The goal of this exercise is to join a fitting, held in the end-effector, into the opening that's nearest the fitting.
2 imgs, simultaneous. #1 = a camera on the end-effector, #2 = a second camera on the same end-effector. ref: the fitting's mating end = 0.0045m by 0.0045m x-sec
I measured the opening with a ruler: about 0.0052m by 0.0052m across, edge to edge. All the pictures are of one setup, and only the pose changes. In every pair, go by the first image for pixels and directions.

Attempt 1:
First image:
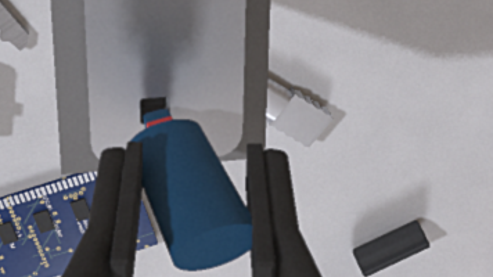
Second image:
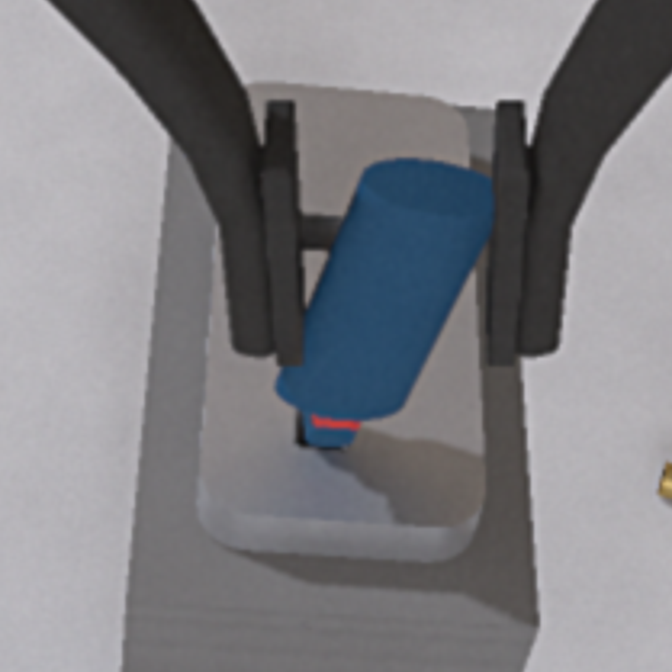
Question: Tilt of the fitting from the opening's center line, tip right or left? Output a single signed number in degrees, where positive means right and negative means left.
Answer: -10
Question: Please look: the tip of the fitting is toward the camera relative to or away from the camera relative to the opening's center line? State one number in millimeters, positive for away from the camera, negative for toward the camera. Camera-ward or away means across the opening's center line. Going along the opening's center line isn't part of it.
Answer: 1
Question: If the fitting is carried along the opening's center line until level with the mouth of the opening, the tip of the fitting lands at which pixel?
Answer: (154, 116)

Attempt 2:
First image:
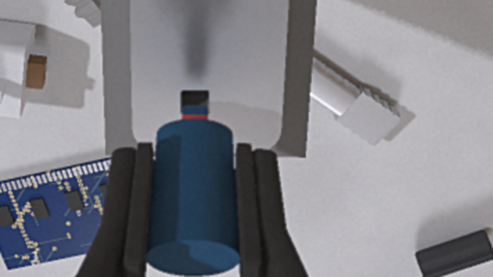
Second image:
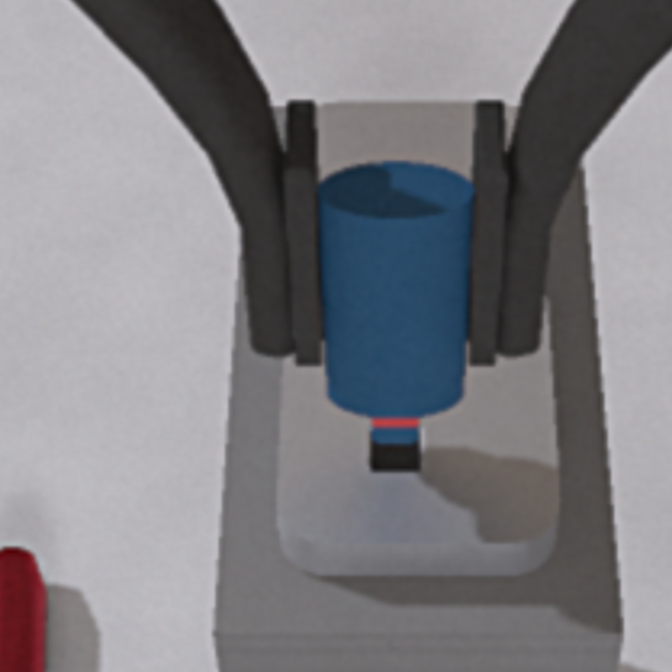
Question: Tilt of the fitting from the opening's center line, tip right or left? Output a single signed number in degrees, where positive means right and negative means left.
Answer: 0
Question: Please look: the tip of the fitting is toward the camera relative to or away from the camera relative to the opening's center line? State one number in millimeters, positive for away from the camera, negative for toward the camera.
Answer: 0
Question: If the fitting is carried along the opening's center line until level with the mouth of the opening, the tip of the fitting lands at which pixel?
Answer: (195, 102)

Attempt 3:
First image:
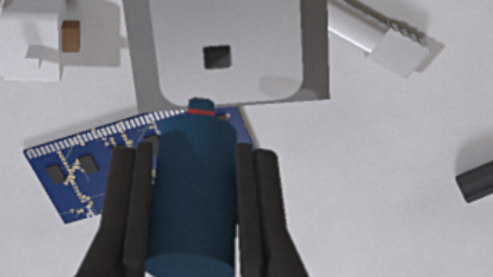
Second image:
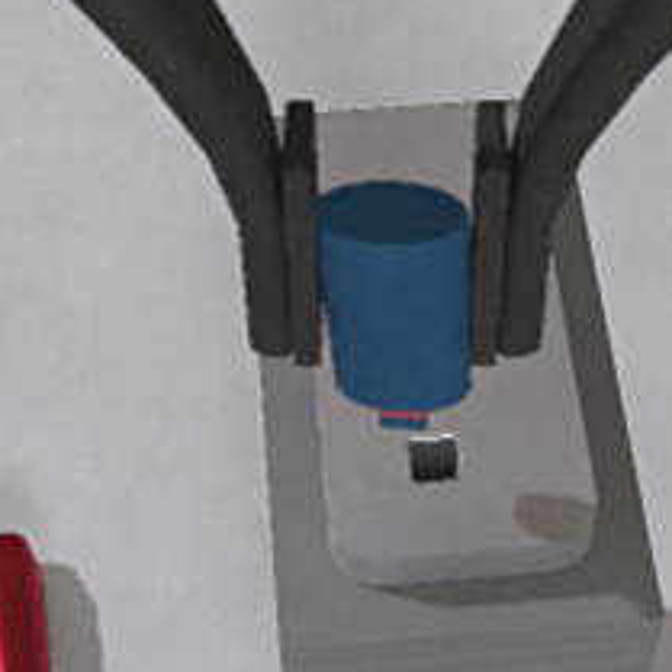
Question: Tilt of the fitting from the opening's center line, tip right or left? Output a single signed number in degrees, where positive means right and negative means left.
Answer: 3
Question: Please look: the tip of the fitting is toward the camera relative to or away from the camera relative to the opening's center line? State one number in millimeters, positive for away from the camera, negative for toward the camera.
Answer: 2
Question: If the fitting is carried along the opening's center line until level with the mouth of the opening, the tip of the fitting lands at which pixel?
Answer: (200, 66)

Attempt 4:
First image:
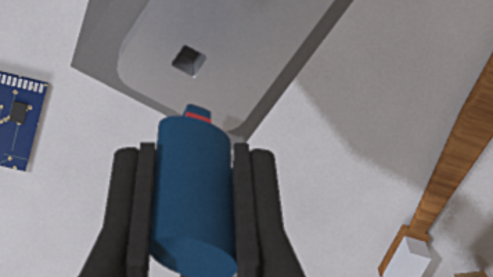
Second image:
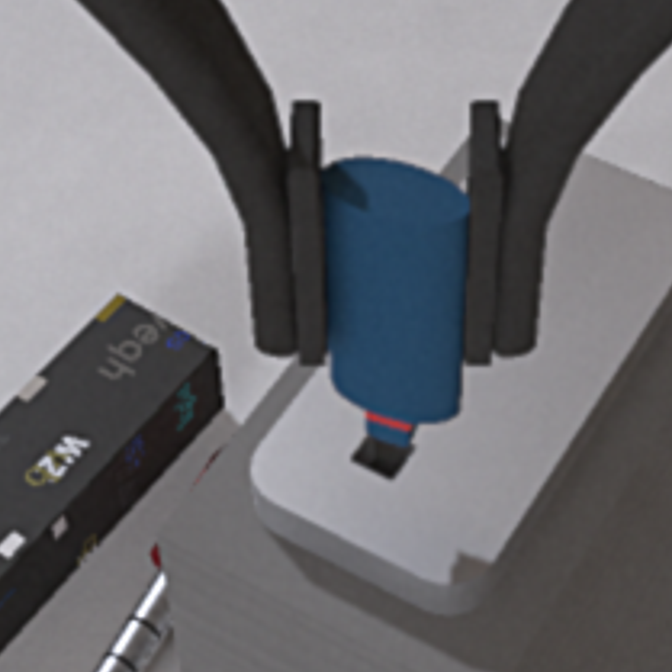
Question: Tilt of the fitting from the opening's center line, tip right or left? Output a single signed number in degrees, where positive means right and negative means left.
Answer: 0
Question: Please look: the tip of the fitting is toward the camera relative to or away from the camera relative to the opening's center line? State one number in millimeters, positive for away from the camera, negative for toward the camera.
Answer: 4
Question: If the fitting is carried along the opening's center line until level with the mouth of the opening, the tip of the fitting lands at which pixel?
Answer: (195, 81)
